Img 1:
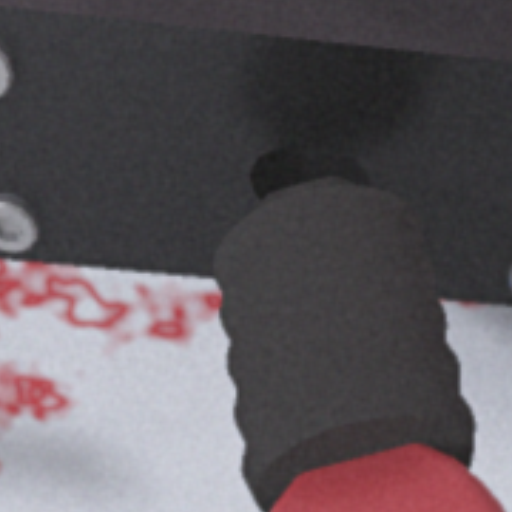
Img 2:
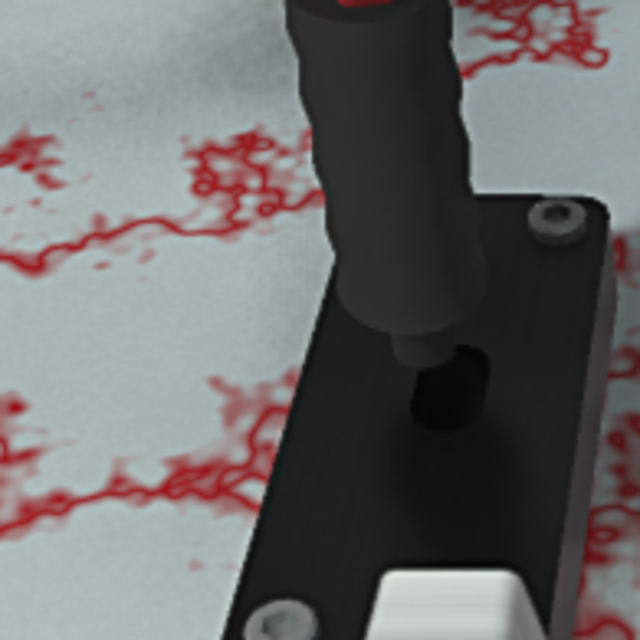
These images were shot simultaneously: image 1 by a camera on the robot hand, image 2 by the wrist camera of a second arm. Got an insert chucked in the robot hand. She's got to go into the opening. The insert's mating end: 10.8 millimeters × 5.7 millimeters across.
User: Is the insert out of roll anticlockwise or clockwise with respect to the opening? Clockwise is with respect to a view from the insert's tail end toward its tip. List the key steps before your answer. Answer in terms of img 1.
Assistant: Across its tip, its midline runs from (259, 220) to (357, 193)
Matched to the opening, that would run from (257, 207) to (358, 206)
So it's rolled about 17° anticlockwise
=> Anticlockwise
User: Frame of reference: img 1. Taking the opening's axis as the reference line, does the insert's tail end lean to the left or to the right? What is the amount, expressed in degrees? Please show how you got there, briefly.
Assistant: Tip at (308, 207)
30 mm back along its center line: (352, 420)
If it were straight, that would be at (290, 423)
The difference has a component of 62.1 px to the right
At about 11.56 px/mm, that's 62.1 / 11.56 = 5.4 mm
Its tail end leans asin(5.4 / 30) = 10° that way, so its tip points to the left
=> Right, 10 deg
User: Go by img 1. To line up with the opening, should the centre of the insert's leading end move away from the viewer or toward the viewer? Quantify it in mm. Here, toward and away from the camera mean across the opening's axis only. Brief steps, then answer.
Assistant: Img 1: tip at (308, 207), opening at (310, 183)
Img 2: tip at (422, 339), opening at (451, 387)
Let g be the gap along the axis, d the offset away from img 1's camera, and s the offset to the right in img 1
s ≈ 0.0 mm
In img 1 it looks 2.2 mm out along the axis: 0.58 g + 0.82 d = 2.2
In img 2 it looks 5.0 mm out along the axis: 0.72 g - 0.22 d + 0.66 s = 5.0
Solving: g = 6.4 mm, d = -1.8 mm
=> Away, 1.8 mm
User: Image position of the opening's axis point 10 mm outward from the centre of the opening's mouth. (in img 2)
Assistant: (436, 313)
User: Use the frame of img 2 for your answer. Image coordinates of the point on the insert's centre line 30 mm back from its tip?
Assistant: (375, 51)
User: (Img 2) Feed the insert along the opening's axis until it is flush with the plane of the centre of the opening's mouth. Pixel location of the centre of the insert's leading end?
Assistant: (432, 386)
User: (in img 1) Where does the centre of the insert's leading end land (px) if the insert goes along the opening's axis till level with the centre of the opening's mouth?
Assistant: (311, 167)
